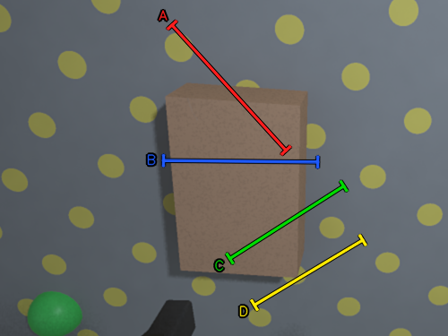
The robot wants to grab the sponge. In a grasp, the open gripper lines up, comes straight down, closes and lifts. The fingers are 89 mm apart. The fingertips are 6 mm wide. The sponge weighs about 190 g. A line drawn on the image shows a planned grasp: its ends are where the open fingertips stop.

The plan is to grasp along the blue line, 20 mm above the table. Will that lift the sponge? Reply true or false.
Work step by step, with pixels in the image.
Open fingertips: [163, 160] and [317, 162]
Way in: clear.
The fingers overlap it by 11 mm from their tips.
Width at the pads: 70 mm
Once gripped, the pads press on it head-on.
Weight: about 190 g
Center of mass: [243, 182], 16 mm horizontally from the middle of where it's gripped
The pads can hold that.
Answer: true
